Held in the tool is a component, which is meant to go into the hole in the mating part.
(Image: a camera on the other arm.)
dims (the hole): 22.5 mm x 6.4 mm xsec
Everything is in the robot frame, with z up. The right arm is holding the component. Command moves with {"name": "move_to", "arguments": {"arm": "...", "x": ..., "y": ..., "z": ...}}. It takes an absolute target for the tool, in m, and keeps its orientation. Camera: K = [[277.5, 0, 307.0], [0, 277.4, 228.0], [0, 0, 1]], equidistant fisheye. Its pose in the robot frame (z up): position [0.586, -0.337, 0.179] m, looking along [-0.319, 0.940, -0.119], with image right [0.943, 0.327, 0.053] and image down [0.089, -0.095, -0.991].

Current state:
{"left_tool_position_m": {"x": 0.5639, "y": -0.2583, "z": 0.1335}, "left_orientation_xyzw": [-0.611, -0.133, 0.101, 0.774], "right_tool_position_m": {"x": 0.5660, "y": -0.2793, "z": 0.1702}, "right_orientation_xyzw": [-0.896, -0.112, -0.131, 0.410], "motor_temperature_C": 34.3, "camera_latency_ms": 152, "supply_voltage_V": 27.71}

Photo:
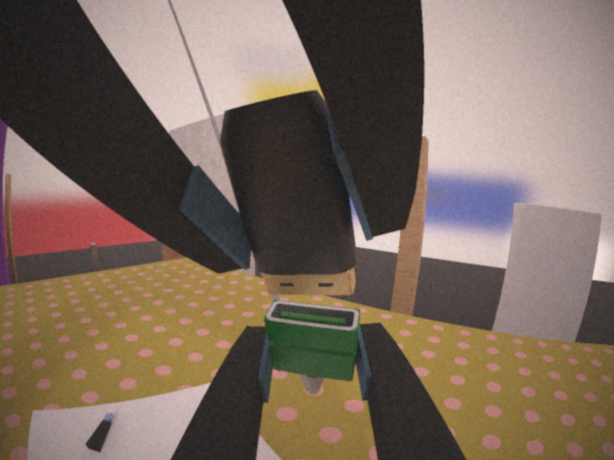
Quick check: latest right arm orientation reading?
[-0.896, -0.112, -0.131, 0.410]
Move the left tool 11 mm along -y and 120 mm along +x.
{"name": "move_to", "arguments": {"arm": "left", "x": 0.6839, "y": -0.2693, "z": 0.1335}}
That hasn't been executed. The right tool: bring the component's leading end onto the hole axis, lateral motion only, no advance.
{"name": "move_to", "arguments": {"arm": "right", "x": 0.5660, "y": -0.2793, "z": 0.1702}}
